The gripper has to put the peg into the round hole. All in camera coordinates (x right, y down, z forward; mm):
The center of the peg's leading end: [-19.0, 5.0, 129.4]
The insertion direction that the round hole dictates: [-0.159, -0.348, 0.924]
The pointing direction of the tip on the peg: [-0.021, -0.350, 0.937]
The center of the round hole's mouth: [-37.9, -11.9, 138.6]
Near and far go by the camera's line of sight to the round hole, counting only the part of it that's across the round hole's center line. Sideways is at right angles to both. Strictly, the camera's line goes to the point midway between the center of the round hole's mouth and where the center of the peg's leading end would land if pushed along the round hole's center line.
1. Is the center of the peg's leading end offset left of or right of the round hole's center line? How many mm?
Right, 18 mm
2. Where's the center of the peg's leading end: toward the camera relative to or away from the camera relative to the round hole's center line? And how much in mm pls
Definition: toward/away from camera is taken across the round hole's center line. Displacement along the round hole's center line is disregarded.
Away, 9 mm
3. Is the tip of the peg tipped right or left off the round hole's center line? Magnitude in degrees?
Right, 8°
